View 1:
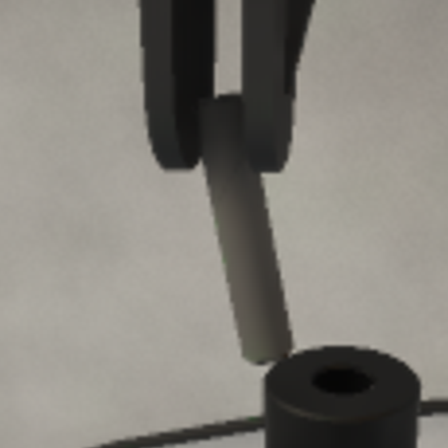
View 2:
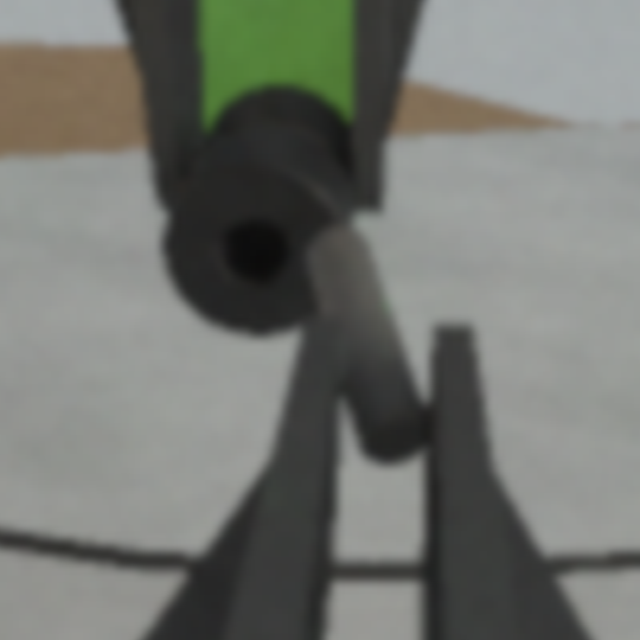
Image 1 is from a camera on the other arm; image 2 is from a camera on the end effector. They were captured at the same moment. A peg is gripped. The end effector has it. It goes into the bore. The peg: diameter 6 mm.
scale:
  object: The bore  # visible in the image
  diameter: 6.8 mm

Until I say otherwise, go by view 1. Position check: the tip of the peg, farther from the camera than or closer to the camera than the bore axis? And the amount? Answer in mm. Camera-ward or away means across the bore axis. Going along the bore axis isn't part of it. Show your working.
View 1: tip at [269, 358], bore at [342, 378]
View 2: tip at [338, 250], bore at [254, 253]
Let g be the gap along the axis, d the offset away from view 1's camera, and s the offset to the right in view 1
s ≈ -8.4 mm
In view 1 it looks 2.1 mm out along the axis: 0.89 g + 0.46 d + 0.02 s = 2.1
In view 2 it looks -2.4 mm out along the axis: 0.39 g + 0.87 d + 0.3 s = -2.4
Solving: g = 3.2 mm, d = -1.3 mm
Answer: closer, 1.3 mm

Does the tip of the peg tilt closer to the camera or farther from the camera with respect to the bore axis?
closer

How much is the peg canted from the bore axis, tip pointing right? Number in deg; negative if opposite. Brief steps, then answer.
Tip at [269, 358]
20 mm back along its center line: [234, 182]
If it were straight, that would be at [268, 183]
The difference has a component of 35.7 px left
At about 9.42 px/mm, that's 35.7 / 9.42 = 3.8 mm
Its rear end leans asin(3.8 / 20) = 11° that way, so its tip points right
Answer: 11

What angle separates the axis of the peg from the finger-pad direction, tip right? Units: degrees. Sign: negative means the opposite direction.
12
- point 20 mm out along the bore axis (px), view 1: [347, 210]
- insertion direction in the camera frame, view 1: [-0.03, 0.90, 0.43]
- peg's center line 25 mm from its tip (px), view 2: [385, 408]
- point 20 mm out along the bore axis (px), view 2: [228, 344]
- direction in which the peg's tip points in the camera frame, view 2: [-0.17, -0.42, 0.89]
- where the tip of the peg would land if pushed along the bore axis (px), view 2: [340, 238]
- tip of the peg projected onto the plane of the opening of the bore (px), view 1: [270, 383]

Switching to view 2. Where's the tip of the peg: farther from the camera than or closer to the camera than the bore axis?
closer

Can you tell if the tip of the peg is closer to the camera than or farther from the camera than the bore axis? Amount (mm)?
closer, 3.4 mm
